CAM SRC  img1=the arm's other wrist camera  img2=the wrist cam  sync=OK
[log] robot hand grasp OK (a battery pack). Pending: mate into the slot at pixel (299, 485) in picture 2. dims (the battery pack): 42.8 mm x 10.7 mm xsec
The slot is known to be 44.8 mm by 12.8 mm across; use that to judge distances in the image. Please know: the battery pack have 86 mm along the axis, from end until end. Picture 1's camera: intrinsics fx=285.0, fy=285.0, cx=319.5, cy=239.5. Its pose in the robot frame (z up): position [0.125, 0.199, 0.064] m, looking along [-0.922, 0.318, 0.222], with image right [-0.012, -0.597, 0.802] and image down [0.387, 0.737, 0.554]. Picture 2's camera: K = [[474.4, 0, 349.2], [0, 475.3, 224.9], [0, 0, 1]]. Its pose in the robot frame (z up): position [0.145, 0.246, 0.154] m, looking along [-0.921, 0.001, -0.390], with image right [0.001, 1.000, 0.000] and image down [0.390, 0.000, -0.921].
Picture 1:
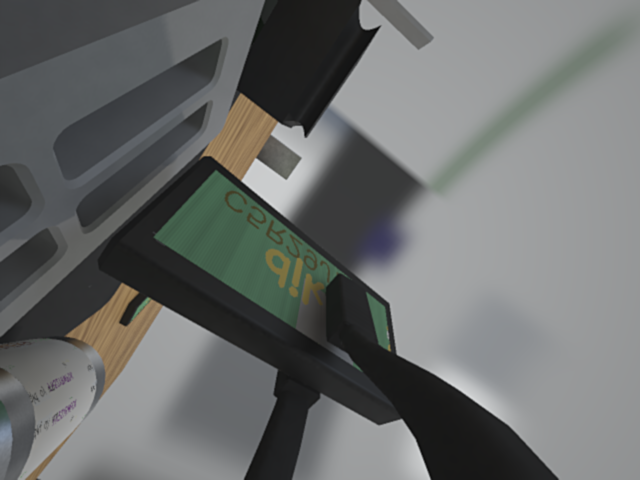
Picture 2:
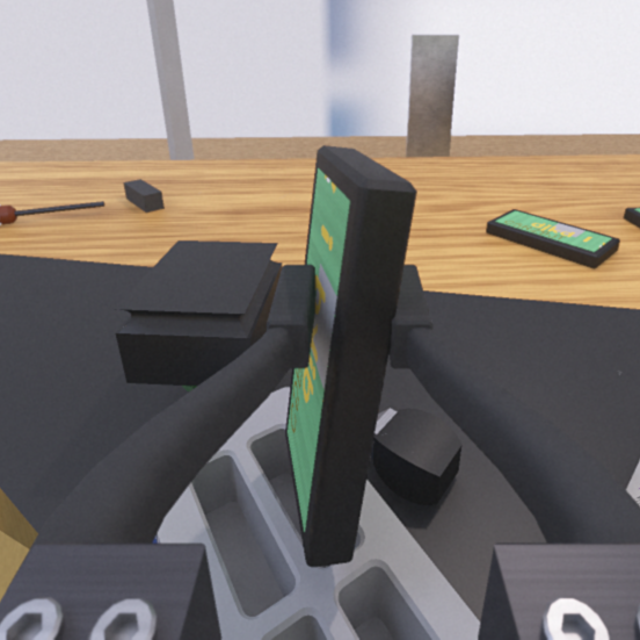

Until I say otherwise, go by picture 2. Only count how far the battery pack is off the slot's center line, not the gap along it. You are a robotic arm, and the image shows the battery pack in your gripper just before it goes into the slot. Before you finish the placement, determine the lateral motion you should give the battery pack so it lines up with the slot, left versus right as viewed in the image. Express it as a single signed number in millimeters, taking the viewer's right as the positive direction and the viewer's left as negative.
-3.6 mm
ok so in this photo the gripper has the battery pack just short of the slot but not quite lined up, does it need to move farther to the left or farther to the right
farther to the left
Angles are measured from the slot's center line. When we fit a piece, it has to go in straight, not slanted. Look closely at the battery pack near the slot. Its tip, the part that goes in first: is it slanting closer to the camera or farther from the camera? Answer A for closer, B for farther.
A
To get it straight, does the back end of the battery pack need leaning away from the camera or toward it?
Toward the camera
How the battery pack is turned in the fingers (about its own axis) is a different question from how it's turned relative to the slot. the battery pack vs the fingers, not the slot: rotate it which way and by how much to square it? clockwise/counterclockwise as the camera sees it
clockwise, 14°
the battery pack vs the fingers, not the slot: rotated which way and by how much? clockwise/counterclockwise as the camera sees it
counterclockwise, 14°
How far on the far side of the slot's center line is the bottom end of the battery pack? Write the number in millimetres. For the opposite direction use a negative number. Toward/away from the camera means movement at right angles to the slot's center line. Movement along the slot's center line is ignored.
-7.6
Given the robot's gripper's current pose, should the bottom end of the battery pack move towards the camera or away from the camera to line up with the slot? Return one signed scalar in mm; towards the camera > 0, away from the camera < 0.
-7.6
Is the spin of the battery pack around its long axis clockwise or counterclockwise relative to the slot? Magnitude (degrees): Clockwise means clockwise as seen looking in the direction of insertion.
Clockwise, 20°
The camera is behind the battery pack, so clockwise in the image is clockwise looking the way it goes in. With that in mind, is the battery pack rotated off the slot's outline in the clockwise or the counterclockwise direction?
It's rotated off in the clockwise direction.
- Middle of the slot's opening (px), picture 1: (157, 159)
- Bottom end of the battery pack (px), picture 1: (161, 197)
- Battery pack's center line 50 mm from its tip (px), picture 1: (312, 304)
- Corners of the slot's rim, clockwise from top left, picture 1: (77, 205), (212, 100), (204, 131), (87, 233)
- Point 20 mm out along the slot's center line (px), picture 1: (226, 205)
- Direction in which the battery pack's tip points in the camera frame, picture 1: [-0.71, -0.60, -0.37]
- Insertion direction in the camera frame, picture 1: [-0.80, -0.55, -0.22]
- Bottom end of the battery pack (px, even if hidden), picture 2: (313, 490)
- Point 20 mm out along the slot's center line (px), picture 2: (296, 431)
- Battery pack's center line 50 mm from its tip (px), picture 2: (337, 315)
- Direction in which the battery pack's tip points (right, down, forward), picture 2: [-0.13, 0.95, 0.27]
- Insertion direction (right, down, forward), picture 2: [0.00, 0.92, 0.39]
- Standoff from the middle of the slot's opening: 7.2 mm
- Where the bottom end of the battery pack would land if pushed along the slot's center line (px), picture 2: (314, 509)
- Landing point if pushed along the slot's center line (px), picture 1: (132, 179)
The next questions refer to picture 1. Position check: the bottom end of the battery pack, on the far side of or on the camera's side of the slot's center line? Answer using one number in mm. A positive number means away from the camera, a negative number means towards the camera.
-4.4
